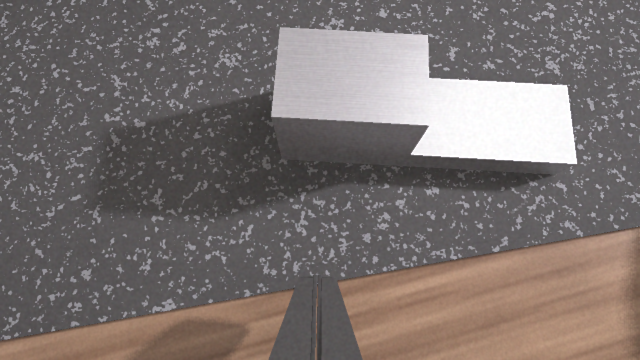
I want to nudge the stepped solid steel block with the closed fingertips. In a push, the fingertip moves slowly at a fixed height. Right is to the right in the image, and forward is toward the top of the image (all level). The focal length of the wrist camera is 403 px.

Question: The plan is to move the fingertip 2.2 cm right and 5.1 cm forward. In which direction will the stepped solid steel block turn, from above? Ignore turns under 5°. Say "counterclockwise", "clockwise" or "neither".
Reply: neither
